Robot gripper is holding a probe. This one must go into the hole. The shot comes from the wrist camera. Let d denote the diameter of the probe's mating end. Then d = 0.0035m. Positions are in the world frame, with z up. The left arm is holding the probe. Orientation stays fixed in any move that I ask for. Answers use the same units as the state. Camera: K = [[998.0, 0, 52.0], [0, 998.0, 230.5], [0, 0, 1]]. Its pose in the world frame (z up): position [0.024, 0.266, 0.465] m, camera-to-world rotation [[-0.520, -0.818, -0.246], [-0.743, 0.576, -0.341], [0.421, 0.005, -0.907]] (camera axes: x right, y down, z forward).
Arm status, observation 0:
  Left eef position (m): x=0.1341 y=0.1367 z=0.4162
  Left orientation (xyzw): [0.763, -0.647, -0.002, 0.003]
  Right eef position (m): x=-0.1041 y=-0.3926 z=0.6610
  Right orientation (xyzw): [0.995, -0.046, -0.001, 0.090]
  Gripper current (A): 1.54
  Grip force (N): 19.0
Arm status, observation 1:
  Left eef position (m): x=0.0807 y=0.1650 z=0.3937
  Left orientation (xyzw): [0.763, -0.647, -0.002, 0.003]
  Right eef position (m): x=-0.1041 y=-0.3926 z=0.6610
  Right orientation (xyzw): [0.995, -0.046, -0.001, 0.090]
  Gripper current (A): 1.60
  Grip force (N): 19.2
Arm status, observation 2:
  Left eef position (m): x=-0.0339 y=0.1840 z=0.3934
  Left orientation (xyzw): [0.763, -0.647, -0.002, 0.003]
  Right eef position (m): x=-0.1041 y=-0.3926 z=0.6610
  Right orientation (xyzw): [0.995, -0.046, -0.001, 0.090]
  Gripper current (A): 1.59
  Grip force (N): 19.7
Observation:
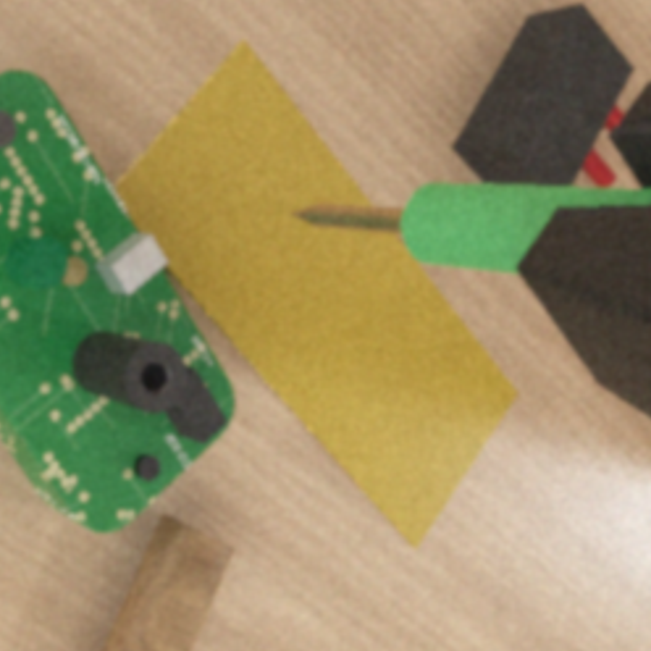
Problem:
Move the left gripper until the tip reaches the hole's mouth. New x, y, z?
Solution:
x=-0.0393 y=0.2166 z=0.3932

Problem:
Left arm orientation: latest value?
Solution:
[0.763, -0.647, -0.002, 0.003]
